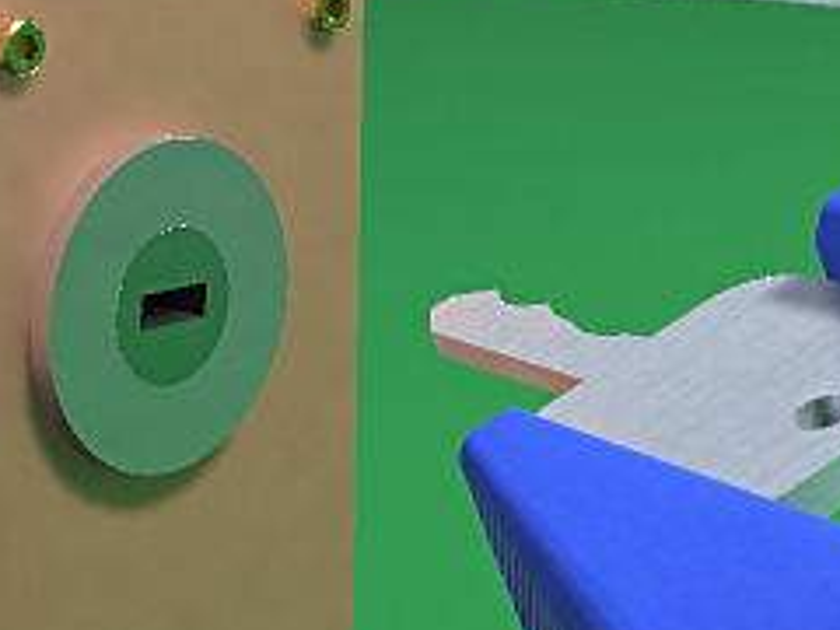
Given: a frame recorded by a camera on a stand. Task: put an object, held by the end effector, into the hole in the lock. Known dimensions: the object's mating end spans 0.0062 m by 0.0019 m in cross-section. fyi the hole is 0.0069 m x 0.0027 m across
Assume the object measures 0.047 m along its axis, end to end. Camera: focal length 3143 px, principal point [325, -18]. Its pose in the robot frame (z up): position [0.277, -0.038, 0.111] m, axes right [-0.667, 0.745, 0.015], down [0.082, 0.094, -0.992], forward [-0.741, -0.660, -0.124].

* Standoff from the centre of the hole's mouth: 23.7 mm
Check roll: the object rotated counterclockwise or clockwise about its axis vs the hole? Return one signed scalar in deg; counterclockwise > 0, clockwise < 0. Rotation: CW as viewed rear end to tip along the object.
23
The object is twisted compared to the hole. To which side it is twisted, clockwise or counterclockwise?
Counterclockwise
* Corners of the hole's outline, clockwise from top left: [140, 295], [205, 281], [204, 316], [140, 331]
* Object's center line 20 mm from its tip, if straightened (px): [676, 363]
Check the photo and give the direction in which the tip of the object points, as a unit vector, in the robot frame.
[-0.29, -0.96, -0.03]
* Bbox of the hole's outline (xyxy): [140, 281, 205, 331]
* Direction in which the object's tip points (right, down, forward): [-0.52, -0.08, 0.85]
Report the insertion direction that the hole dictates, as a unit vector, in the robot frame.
[0.00, -1.00, 0.00]
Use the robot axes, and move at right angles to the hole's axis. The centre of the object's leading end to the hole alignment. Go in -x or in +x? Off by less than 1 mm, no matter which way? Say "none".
+x
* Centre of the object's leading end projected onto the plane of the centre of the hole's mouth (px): [205, 263]
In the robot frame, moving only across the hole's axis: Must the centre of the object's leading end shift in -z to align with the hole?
Yes
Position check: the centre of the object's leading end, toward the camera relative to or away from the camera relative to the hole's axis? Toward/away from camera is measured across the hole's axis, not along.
Away
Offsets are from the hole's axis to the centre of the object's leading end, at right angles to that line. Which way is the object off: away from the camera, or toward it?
away
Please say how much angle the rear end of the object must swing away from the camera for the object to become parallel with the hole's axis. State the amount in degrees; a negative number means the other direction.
17
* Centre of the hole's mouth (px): [173, 306]
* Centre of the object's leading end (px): [445, 314]
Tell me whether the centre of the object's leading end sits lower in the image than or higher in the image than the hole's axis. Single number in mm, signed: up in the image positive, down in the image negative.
3.7
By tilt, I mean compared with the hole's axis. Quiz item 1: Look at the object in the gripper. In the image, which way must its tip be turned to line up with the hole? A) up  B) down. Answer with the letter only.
B
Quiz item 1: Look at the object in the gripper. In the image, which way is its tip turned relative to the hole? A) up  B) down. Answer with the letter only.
A
